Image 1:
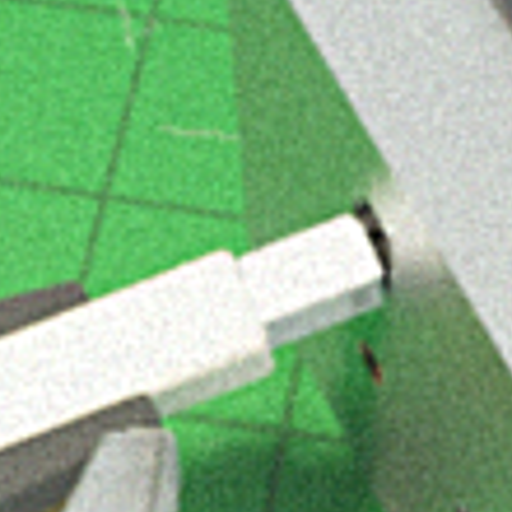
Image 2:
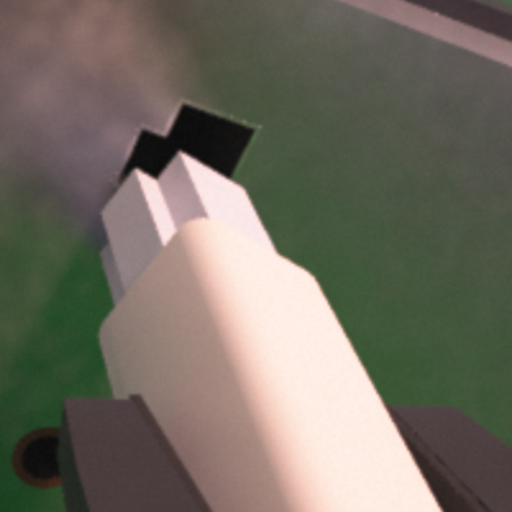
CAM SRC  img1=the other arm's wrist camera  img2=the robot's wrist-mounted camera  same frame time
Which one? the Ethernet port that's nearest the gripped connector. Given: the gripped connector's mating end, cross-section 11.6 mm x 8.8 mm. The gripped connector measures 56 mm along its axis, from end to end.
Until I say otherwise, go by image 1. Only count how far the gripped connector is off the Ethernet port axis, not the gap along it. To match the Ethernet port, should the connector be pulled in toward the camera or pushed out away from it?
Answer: Pulled in
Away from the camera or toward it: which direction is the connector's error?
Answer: Away from the camera.
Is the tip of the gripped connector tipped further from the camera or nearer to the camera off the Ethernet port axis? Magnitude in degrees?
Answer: 6 degrees nearer
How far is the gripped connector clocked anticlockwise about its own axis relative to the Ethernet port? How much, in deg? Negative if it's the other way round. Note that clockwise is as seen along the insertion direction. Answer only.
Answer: -10
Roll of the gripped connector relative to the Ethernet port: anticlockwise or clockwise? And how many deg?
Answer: 10 degrees clockwise
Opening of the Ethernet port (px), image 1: (377, 245)
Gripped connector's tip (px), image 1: (369, 264)
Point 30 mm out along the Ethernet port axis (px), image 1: (138, 347)
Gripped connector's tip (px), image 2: (170, 219)
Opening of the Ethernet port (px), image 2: (188, 177)
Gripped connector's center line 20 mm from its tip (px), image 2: (220, 346)
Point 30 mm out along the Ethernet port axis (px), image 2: (321, 351)
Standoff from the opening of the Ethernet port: 1 mm
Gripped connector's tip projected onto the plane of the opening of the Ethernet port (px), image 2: (167, 215)
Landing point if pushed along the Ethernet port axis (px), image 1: (375, 261)
